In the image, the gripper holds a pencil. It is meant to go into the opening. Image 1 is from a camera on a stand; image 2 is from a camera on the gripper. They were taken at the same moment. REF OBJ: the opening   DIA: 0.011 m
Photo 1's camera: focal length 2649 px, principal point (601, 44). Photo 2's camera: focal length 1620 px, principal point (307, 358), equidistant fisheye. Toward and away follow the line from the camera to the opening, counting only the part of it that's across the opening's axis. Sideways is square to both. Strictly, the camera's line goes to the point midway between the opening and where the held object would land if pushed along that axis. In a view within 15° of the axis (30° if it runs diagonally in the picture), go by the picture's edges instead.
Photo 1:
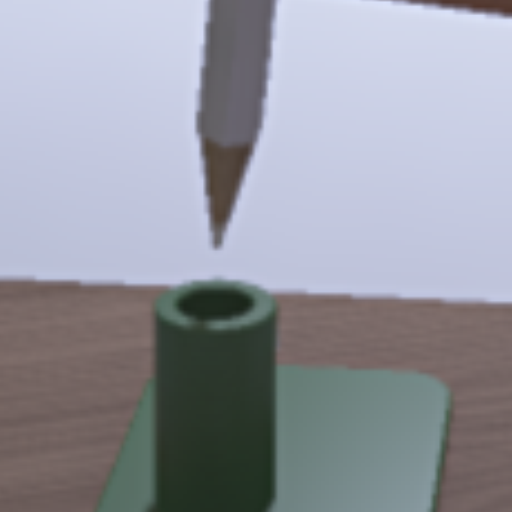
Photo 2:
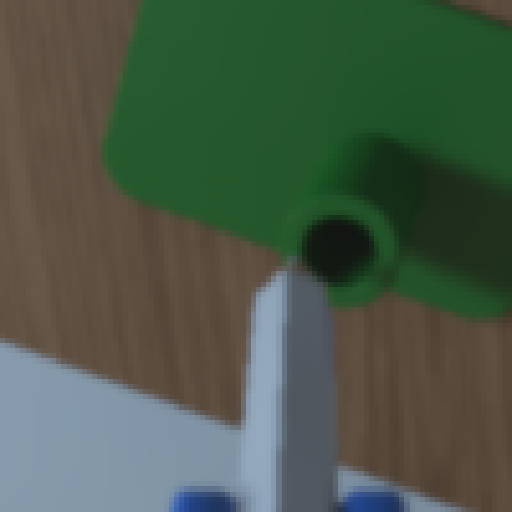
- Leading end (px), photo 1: (216, 248)
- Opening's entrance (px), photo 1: (215, 303)
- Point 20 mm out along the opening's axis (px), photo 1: (214, 174)
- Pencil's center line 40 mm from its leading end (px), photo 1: (242, 5)
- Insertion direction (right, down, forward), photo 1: [-0.05, 0.94, 0.33]
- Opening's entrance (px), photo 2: (339, 253)
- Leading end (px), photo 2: (294, 259)
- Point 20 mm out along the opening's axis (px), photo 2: (315, 306)
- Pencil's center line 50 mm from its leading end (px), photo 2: (291, 394)
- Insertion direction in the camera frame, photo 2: [0.18, -0.41, 0.89]
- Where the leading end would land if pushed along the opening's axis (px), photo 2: (303, 244)
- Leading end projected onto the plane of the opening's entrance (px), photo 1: (216, 287)
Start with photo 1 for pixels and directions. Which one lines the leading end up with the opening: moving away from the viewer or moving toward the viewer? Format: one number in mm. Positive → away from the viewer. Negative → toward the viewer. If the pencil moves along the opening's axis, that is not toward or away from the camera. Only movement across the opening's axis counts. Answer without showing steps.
-5.5
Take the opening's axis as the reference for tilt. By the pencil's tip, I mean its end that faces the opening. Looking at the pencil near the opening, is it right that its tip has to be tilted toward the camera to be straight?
Yes
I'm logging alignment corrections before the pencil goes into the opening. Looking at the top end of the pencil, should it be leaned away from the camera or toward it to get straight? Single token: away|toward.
away
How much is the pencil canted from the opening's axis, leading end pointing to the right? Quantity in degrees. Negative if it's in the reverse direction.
-5.2
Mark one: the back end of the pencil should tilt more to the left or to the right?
left
